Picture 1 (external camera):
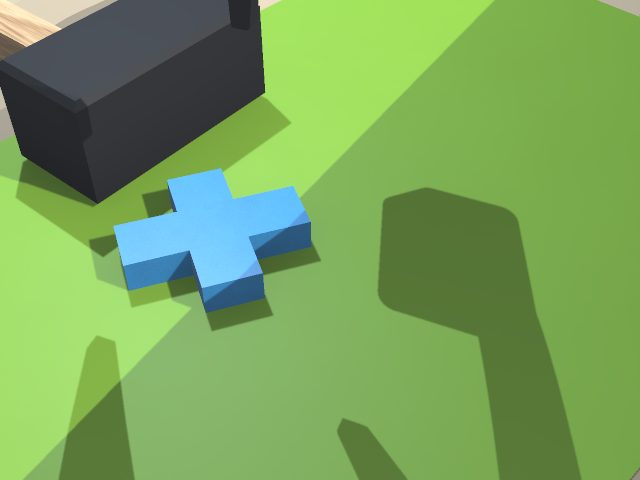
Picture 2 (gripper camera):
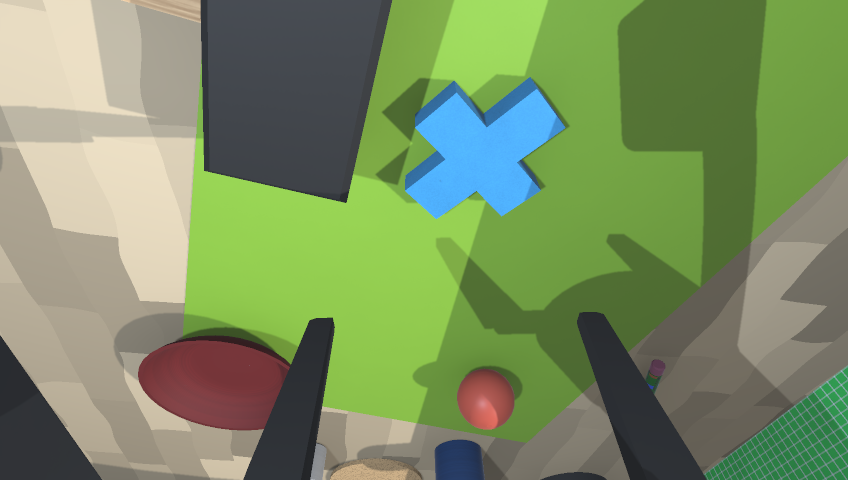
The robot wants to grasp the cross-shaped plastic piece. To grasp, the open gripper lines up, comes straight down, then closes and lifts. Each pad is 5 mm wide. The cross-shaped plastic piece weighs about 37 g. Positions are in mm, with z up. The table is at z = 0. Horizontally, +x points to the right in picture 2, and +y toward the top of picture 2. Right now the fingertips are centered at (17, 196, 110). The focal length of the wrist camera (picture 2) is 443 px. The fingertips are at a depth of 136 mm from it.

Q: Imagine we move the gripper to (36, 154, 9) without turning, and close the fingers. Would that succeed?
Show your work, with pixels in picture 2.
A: Open fingertips: (404, 226) and (542, 223)
Their height above the table: 9 mm
Way in: clear.
Between the pads: nothing. They close 6 mm to the side of it.
Answer: No.
